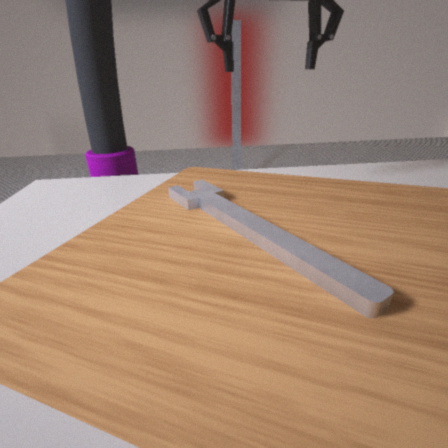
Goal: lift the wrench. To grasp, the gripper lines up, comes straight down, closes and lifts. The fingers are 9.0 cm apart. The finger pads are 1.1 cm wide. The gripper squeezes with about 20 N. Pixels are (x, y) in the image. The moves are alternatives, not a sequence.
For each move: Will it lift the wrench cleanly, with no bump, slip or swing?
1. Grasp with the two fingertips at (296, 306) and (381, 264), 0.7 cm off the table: No
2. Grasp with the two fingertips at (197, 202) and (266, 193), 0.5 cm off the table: No
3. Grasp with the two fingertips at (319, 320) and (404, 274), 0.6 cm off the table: No
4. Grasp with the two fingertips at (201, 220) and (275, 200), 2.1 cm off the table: No
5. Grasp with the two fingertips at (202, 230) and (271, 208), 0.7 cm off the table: Yes
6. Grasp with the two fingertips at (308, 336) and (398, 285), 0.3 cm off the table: No
